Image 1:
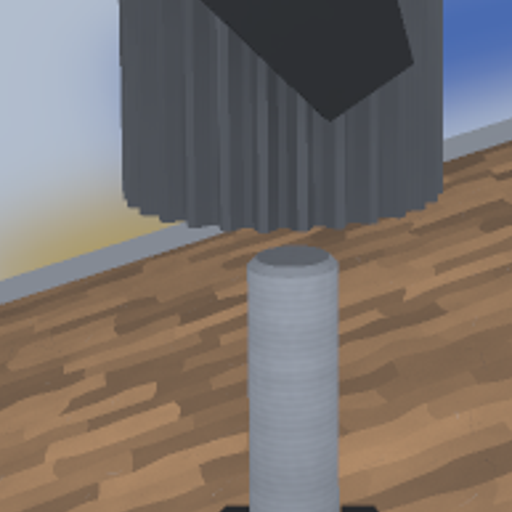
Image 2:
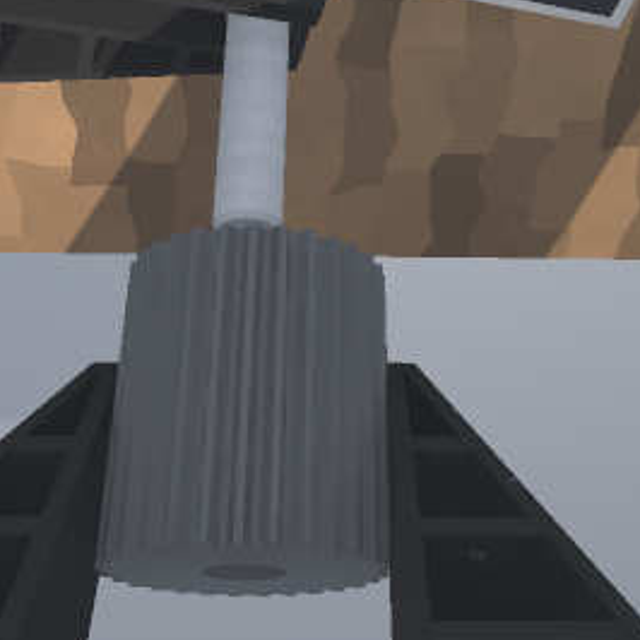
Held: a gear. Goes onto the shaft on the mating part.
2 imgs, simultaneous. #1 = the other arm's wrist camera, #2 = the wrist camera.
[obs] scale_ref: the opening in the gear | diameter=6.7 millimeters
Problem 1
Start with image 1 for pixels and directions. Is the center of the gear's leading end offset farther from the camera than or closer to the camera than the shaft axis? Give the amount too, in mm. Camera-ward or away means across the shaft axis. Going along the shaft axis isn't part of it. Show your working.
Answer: Image 1: leading end at [284, 189], shaft at [292, 255]
Image 2: leading end at [258, 276], shaft at [247, 230]
Let g be the gap along the axis, d the offset away from image 1's camera, and s the offset to the right in image 1
s ≈ -0.5 mm
In image 1 it looks 4.7 mm out along the axis: 0.96 g + 0.29 d = 4.7
In image 2 it looks 1.2 mm across the axis (right is positive): 1.0 d - 0.1 s = 1.2
Solving: g = 4.5 mm, d = 1.2 mm
Answer: Farther, 1.2 mm
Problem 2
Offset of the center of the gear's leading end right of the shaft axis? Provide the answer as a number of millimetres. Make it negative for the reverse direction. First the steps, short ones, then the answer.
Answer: Leading end at [284, 189], shaft at [292, 255]
Gap along the axis ≈ 4.5 mm
Pushed straight on, it lands at [285, 251]
Its miss has a component of 7.5 px left
Scale that way ≈ 13.99 px/mm
Offset = 7.5 / 13.99 = 0.5 mm
Answer: -0.5
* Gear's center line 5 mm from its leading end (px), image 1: [283, 121]
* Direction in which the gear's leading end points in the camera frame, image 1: [0.00, 1.00, 0.10]
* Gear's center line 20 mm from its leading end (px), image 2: [246, 523]
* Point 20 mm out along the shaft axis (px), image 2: [234, 462]
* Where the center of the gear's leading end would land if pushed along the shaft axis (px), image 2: [260, 228]
